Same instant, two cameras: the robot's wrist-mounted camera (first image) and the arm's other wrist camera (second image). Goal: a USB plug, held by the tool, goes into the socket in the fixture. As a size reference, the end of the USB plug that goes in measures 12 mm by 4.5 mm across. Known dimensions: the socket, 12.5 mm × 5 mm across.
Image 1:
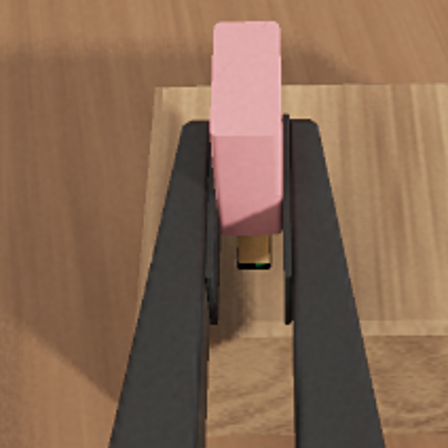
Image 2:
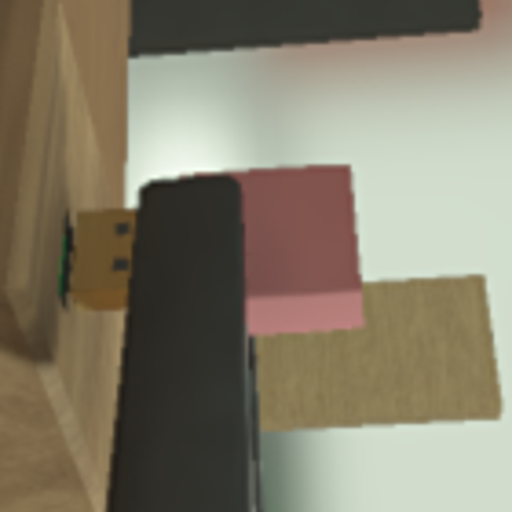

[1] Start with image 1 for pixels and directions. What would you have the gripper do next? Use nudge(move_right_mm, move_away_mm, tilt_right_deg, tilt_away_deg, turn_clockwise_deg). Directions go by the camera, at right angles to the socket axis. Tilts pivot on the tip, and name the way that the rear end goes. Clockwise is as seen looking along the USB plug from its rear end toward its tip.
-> nudge(0.0, 0.1, 0, 0, 0)
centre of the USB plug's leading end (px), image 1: (254, 229)
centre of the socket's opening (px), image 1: (254, 233)
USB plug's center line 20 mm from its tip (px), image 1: (249, 143)
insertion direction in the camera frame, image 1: [0.02, 0.63, 0.77]
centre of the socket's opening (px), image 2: (66, 260)
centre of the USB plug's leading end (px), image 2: (76, 261)
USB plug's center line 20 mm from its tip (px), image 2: (245, 250)
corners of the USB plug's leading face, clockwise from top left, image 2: (76, 209), (84, 233), (76, 313), (69, 291)
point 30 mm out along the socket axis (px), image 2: (320, 244)
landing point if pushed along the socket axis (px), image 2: (66, 261)
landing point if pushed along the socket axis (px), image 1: (254, 234)
